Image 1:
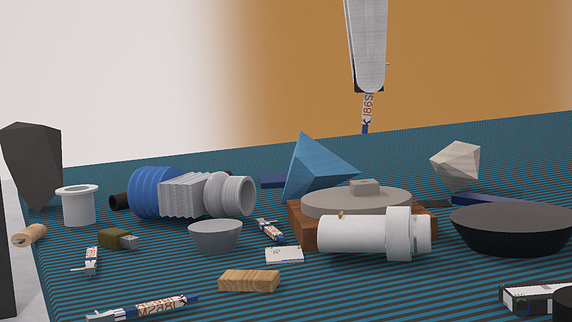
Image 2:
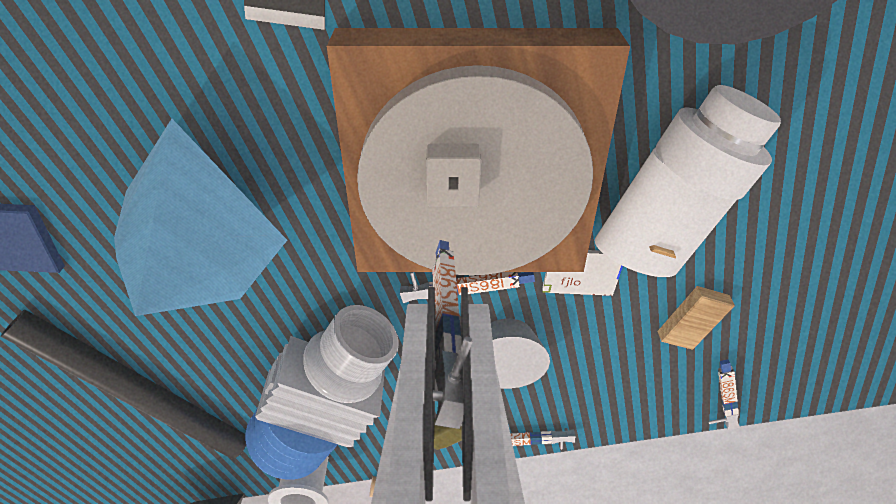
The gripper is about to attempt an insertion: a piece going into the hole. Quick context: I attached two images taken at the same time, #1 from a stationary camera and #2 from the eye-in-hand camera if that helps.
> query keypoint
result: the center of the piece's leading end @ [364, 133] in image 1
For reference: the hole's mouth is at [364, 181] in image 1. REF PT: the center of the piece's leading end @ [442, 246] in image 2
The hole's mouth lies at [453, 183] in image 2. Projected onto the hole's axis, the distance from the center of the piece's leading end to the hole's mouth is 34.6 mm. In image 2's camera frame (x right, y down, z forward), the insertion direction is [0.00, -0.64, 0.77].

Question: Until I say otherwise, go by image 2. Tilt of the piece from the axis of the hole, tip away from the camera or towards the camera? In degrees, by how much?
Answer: 8° away
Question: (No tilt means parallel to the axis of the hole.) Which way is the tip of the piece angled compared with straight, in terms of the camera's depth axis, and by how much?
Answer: Away from the camera, 8°
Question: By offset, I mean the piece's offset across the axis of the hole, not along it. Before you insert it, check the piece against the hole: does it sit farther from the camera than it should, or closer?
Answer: Closer
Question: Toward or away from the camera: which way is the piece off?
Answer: Toward the camera
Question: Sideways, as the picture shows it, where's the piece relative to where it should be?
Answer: Too far left
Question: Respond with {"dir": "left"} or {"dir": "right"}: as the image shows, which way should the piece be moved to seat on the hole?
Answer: {"dir": "right"}
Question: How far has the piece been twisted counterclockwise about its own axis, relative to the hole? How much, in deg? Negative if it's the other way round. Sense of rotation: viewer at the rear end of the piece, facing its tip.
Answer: -16
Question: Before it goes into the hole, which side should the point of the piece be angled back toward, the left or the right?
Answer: It should be angled back toward the right.
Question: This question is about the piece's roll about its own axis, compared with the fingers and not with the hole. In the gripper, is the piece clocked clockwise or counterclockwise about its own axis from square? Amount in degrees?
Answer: 16° clockwise
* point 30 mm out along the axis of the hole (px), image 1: [362, 140]
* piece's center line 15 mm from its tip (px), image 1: [366, 112]
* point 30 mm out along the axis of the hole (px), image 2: [454, 243]
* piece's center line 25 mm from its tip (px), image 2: [445, 303]
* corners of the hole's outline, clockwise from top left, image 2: [448, 177], [458, 177], [458, 189], [448, 189]
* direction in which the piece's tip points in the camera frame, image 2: [-0.04, -0.53, 0.85]
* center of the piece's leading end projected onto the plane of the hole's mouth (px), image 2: [443, 177]
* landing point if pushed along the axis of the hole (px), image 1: [366, 180]
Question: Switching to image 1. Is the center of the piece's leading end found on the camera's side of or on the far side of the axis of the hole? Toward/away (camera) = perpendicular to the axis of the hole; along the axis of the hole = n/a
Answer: far side
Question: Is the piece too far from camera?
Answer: Yes
